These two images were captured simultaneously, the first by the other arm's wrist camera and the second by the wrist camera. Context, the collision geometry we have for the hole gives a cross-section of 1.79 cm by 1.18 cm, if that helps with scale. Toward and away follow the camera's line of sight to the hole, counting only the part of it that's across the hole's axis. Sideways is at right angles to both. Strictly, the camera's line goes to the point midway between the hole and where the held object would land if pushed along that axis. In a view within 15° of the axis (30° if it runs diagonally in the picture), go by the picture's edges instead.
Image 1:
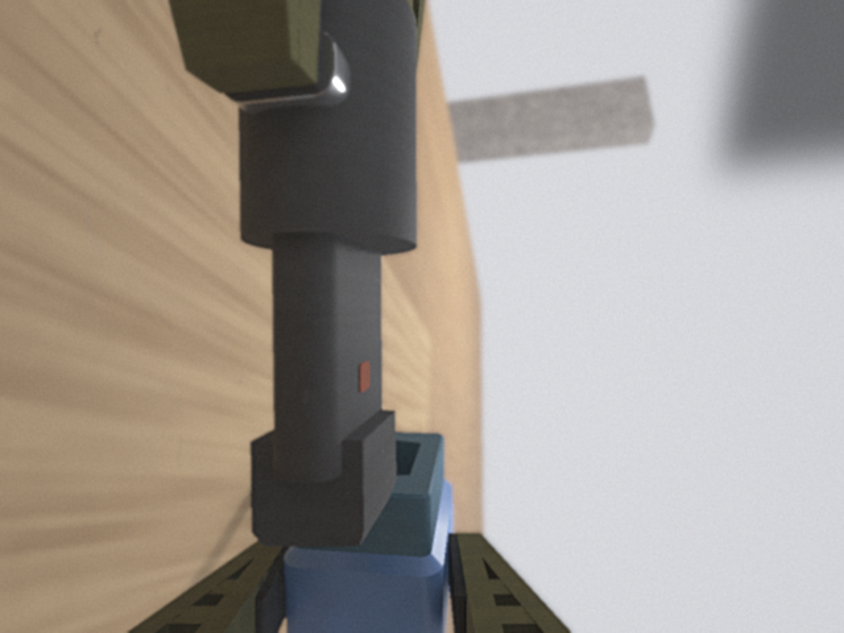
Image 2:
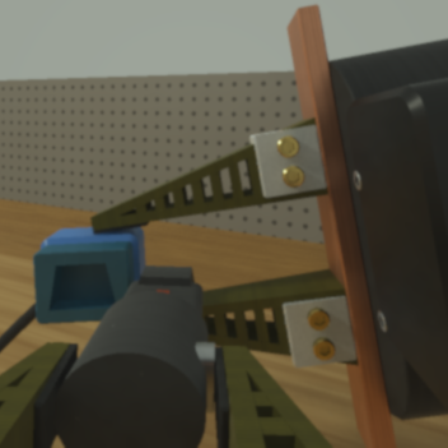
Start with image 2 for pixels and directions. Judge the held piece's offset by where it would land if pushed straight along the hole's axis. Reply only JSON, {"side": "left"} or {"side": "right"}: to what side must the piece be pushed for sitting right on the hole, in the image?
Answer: {"side": "left"}
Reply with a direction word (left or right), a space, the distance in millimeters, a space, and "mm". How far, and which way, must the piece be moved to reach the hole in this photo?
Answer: left 20.1 mm
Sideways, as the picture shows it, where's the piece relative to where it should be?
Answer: Too far right
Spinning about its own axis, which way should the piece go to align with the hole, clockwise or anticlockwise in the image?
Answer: It should go anticlockwise.
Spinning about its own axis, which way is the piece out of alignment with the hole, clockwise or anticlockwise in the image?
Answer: It's out clockwise.
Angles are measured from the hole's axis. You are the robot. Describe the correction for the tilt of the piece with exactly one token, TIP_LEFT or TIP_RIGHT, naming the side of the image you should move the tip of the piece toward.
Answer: TIP_LEFT
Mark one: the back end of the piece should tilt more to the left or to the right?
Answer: right
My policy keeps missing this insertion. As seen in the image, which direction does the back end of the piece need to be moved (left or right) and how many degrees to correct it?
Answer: Right, 2 degrees
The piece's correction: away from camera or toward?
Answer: Away from the camera.
